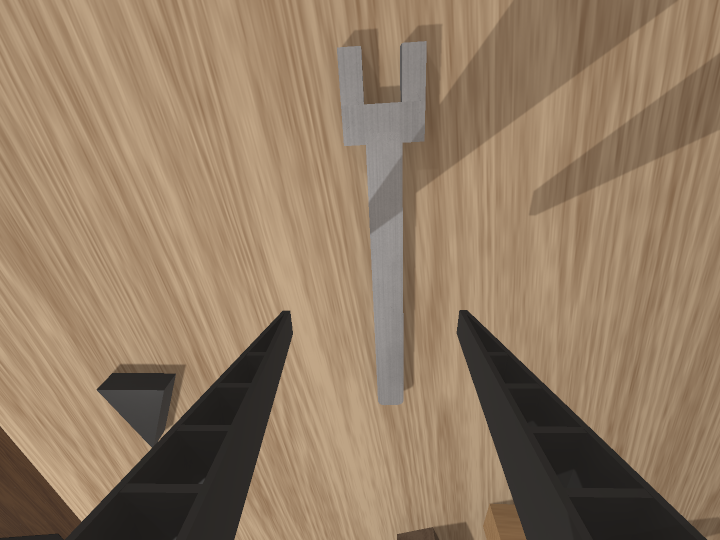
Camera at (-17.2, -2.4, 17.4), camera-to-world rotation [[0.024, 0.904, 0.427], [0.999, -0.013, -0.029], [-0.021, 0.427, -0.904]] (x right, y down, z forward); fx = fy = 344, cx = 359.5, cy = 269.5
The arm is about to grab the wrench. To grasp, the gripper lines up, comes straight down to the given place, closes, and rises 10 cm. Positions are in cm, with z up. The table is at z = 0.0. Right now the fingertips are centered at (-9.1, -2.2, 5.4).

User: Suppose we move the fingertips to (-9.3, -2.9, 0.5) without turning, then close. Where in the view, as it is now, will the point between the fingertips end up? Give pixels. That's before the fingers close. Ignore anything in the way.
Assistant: (359, 268)

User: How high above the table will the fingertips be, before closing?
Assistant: 0.5 cm

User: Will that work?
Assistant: Yes

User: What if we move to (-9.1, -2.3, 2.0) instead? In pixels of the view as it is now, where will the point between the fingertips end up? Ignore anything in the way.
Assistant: (371, 284)

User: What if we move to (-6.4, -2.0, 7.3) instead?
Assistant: (381, 403)

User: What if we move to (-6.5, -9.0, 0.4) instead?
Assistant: (256, 312)
